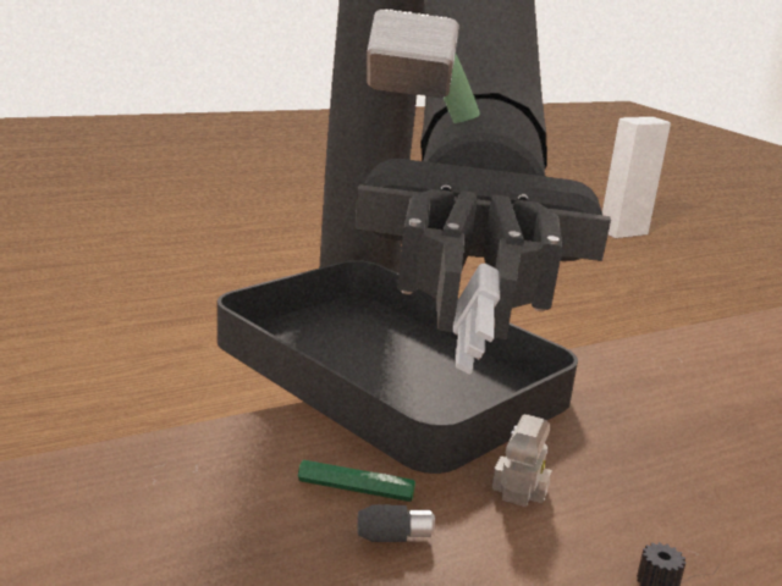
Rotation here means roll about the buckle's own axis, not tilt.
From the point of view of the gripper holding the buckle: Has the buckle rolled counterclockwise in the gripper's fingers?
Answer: yes
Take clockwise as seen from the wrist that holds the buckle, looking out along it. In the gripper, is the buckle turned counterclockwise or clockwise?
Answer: counterclockwise
